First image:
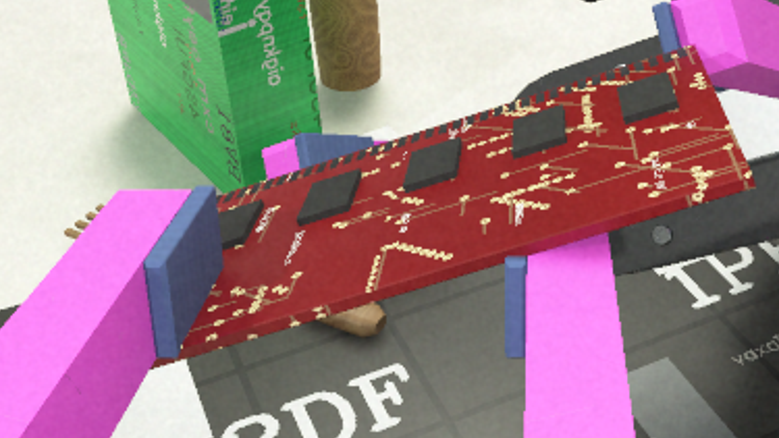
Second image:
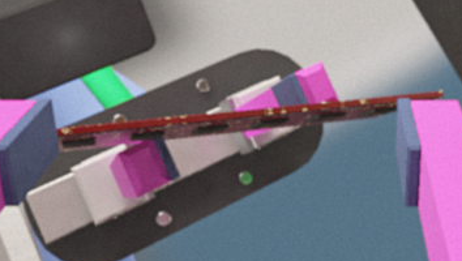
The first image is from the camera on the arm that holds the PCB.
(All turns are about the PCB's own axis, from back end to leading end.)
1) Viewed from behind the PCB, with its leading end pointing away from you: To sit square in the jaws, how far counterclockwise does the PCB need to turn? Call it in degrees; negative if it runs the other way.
-19
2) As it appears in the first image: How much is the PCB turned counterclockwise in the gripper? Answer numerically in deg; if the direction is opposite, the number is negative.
19
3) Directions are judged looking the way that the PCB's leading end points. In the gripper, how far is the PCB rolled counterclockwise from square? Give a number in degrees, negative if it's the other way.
19
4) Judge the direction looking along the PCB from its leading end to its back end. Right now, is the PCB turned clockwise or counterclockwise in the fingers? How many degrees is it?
19° clockwise
